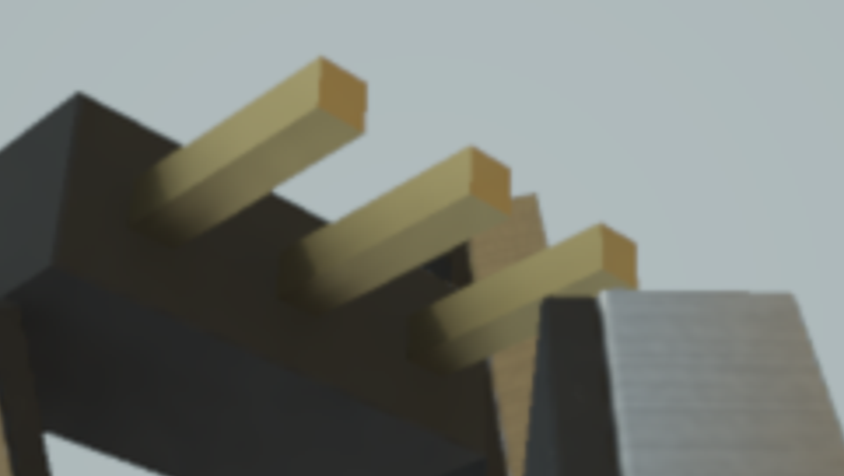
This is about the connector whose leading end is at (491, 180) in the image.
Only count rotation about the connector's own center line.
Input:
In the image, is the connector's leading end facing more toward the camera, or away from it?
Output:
Toward
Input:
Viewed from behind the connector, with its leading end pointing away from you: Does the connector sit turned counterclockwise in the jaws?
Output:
Yes
